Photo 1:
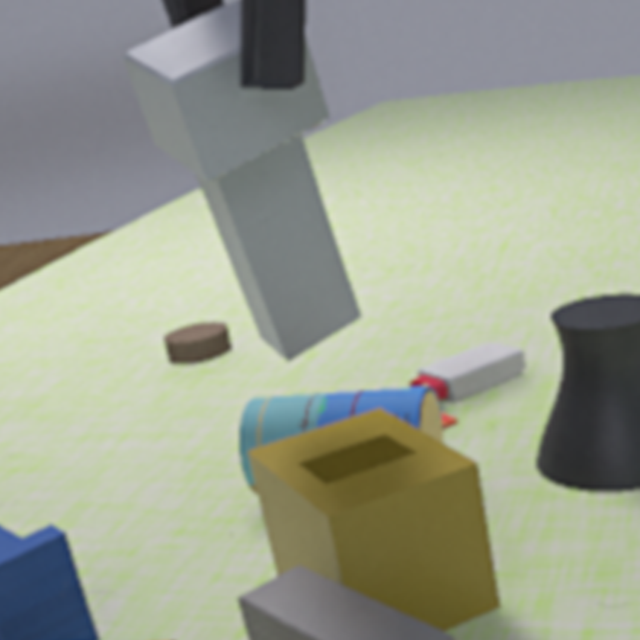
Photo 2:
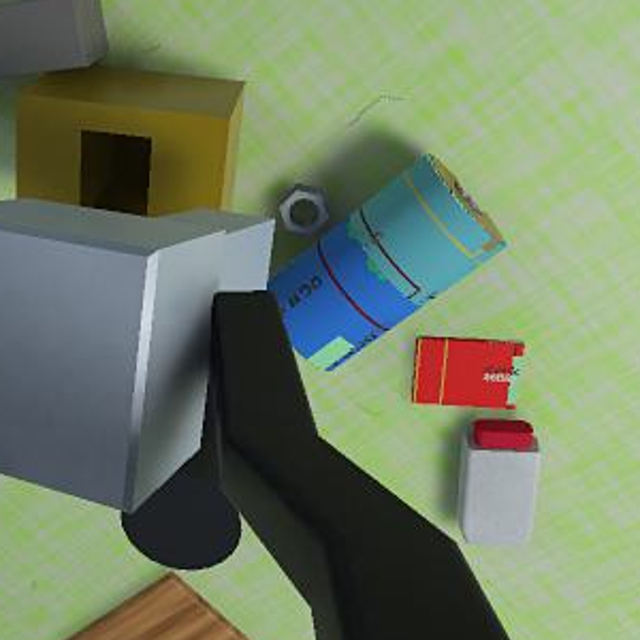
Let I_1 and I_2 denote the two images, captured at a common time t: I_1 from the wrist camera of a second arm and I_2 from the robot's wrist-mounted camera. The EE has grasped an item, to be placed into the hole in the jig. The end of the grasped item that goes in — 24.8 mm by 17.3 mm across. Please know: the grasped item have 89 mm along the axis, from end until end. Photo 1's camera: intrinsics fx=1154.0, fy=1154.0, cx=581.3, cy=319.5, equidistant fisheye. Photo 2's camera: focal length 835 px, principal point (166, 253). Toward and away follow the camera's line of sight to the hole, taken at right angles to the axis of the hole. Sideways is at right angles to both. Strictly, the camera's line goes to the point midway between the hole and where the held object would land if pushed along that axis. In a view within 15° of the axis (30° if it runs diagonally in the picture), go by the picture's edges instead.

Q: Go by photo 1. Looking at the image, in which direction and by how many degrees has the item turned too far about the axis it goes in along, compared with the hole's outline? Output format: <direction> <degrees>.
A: counterclockwise 2.2
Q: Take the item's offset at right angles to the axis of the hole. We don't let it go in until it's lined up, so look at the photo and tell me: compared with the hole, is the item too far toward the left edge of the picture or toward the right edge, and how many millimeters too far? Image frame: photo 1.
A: Toward the left edge, 5.6 mm
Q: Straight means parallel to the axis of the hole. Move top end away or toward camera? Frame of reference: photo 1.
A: away
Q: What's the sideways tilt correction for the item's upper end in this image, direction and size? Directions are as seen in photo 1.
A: Right, 8.6°
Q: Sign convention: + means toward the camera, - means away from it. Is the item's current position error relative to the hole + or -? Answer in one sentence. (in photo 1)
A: The error is -.
